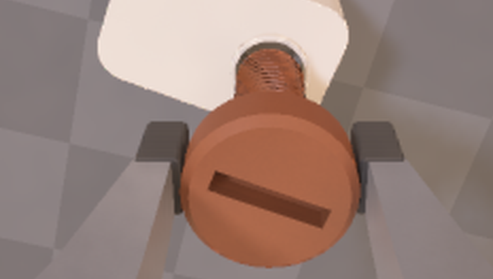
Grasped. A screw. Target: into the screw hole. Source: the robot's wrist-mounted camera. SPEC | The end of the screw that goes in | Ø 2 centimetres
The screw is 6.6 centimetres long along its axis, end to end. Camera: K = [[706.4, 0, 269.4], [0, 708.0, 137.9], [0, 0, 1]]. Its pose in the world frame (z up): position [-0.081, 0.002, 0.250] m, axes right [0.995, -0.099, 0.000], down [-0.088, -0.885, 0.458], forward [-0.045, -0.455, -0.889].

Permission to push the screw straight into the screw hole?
Yes. It's lined up and straight, so guide it straight in.
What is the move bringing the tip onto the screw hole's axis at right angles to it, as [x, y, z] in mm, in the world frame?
[0.0, -0.2, 0.0]
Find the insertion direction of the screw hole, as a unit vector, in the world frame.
[0.00, 0.00, -1.00]
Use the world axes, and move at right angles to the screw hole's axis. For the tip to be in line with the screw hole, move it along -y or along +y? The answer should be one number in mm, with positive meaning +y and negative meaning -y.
-0.2
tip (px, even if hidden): [269, 79]
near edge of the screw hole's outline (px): [269, 41]
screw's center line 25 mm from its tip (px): [269, 116]
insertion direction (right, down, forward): [0.00, -0.46, 0.89]
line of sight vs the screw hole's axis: 22°
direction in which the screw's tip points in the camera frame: [0.00, -0.46, 0.89]
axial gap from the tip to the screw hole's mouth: 4.0 mm
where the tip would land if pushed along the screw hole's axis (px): [269, 74]
